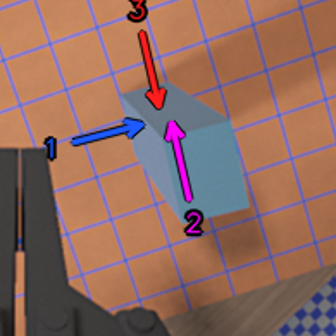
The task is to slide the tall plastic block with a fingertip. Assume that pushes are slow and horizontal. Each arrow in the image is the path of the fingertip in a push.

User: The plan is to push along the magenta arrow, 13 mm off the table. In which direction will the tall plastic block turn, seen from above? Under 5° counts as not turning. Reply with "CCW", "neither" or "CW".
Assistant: CCW
